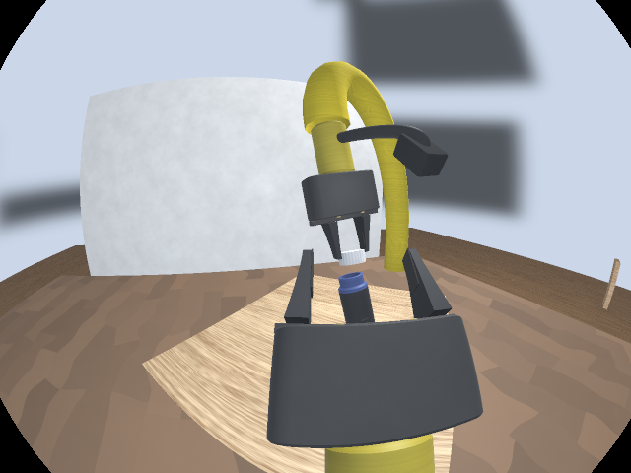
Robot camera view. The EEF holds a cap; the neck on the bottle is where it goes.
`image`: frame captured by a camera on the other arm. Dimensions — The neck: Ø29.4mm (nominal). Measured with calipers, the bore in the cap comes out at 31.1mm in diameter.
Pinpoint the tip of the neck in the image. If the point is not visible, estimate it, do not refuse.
(350, 275)

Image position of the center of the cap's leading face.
(352, 263)

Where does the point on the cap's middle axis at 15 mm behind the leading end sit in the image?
(351, 252)

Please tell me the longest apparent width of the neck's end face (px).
24 px

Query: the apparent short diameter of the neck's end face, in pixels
5 px

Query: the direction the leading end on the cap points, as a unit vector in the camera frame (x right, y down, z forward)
[0.16, 0.99, -0.05]

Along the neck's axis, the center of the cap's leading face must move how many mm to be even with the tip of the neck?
9.0 mm

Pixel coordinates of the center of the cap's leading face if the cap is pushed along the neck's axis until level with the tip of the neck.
(354, 269)

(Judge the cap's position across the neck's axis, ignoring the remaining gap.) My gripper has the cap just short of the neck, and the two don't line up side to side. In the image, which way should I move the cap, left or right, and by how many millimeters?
Left, 6.2 mm

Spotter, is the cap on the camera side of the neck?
No

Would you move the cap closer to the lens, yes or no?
Yes

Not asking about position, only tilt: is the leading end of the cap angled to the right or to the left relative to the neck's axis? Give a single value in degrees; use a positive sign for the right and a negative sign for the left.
-4
